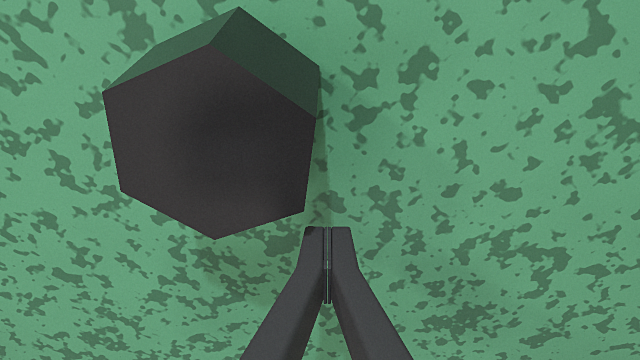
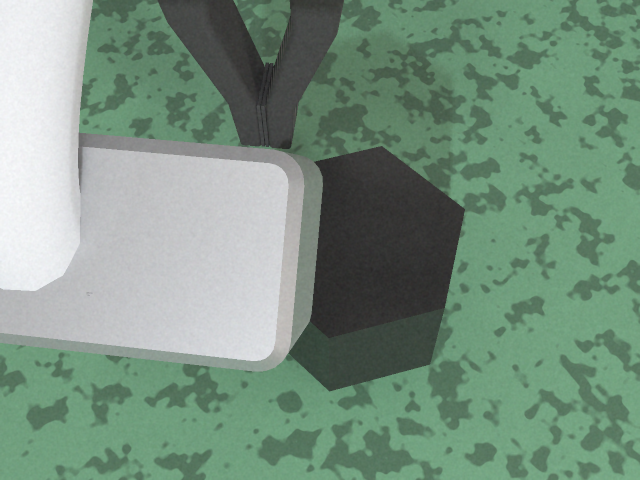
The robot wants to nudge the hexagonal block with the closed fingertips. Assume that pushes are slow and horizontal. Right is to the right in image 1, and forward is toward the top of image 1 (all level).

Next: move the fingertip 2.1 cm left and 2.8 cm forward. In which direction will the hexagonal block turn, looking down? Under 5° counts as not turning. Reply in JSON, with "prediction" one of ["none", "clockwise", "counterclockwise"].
{"prediction": "none"}
